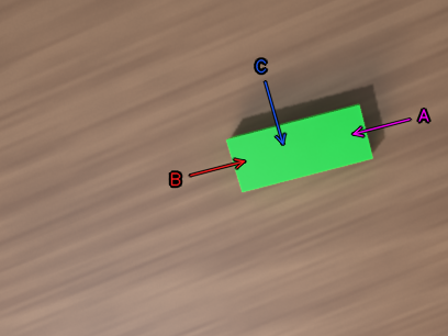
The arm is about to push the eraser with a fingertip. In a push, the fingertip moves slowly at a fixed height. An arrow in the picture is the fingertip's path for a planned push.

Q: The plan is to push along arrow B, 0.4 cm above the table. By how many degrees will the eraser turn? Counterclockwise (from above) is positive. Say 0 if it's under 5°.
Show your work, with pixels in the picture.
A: The push goes from (190, 175) to (244, 161).
In the picture, it goes mostly right.
The center of mass is at (301, 147).
The push's line passes through the center of mass.
Pushing right, through the center of mass, slides it with almost no turn.
Answer: 0
